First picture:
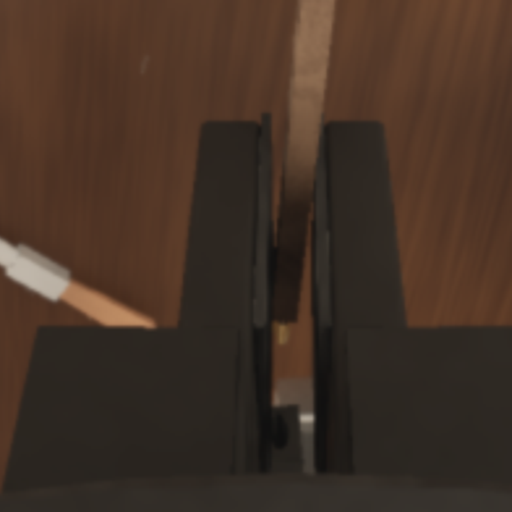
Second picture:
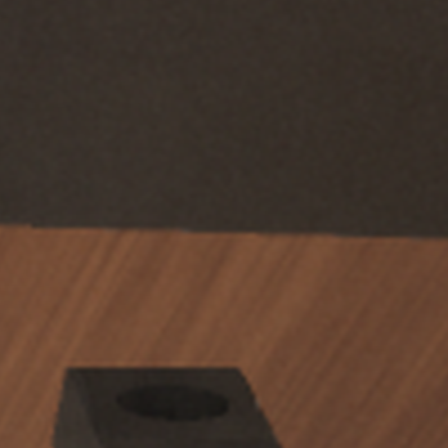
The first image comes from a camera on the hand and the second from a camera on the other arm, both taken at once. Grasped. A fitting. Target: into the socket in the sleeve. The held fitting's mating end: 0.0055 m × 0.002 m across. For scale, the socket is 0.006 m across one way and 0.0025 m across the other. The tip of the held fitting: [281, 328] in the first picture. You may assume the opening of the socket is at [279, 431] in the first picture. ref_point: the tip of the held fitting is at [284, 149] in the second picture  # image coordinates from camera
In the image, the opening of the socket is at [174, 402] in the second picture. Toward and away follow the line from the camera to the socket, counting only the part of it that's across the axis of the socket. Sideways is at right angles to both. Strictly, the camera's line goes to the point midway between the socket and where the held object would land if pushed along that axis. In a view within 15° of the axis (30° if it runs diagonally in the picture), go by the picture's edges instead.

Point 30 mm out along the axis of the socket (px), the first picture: [283, 264]
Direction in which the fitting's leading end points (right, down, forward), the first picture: [-0.08, 0.77, 0.64]
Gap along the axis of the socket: 17.0 mm
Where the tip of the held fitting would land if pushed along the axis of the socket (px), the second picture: [222, 404]
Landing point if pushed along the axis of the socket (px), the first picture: [279, 416]
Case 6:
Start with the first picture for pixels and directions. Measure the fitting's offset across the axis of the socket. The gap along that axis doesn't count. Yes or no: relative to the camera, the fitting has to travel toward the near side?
Yes
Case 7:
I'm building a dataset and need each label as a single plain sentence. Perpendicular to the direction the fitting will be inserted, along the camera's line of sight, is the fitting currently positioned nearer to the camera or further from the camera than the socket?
It is positioned further from the camera.
